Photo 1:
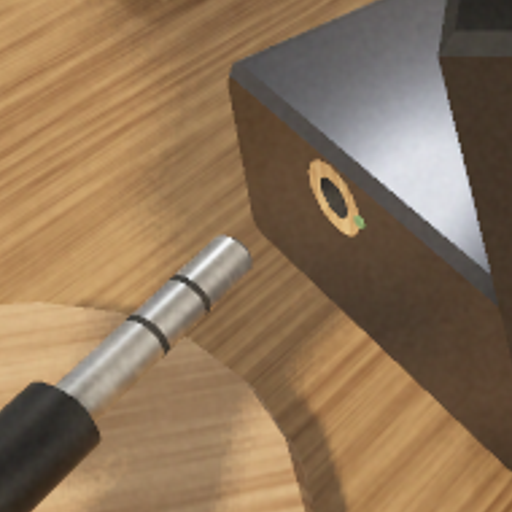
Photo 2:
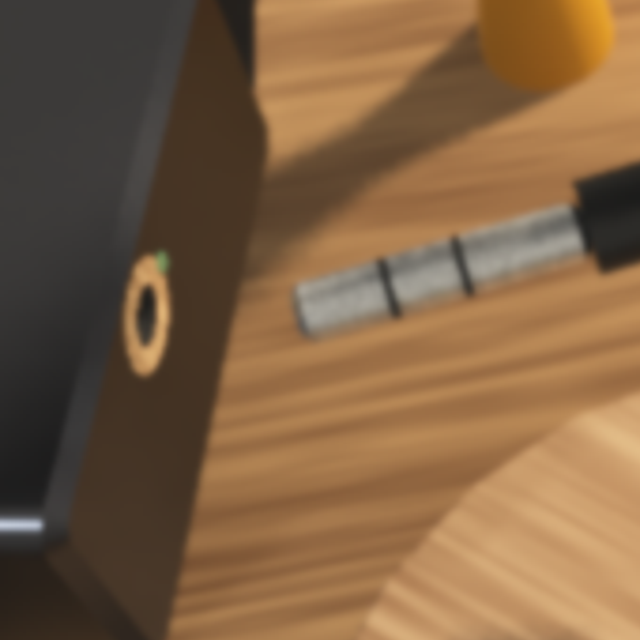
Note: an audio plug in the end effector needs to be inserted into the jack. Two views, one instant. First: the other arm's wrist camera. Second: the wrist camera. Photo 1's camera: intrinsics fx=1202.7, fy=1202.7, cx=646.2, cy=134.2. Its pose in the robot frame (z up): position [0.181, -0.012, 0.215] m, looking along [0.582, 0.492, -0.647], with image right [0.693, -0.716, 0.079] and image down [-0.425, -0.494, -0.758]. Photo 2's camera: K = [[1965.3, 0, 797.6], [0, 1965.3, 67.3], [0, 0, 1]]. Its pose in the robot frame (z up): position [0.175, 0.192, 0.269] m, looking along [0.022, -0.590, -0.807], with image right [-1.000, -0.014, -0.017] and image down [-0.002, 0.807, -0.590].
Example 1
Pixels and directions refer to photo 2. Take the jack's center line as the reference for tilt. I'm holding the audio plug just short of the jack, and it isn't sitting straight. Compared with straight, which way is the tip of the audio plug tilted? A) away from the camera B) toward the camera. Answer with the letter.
B
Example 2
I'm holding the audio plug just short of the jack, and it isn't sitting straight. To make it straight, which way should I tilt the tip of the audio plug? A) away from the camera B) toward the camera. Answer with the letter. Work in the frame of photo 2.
A
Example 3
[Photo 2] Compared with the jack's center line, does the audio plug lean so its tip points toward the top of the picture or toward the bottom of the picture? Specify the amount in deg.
down, 17 degrees
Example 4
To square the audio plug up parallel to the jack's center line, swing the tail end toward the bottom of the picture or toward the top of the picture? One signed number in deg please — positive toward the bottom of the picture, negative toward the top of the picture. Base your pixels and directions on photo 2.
17
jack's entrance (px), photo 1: (334, 198)
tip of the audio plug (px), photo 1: (237, 250)
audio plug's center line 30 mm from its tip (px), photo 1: (64, 414)
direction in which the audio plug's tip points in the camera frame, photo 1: [0.41, -0.56, 0.72]
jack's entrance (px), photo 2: (146, 315)
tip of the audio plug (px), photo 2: (297, 315)
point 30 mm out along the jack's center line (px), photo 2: (445, 316)
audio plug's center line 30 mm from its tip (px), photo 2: (586, 228)
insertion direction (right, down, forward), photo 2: [-1.00, 0.00, 0.02]
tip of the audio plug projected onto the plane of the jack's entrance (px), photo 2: (146, 315)
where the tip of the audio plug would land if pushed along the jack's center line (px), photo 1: (334, 197)
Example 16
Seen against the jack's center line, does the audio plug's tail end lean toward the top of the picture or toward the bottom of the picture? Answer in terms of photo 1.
down
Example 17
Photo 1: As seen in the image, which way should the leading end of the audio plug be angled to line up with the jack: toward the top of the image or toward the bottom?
bottom
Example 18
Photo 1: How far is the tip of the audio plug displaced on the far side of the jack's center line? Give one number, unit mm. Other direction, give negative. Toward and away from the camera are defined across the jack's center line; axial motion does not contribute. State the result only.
0.0
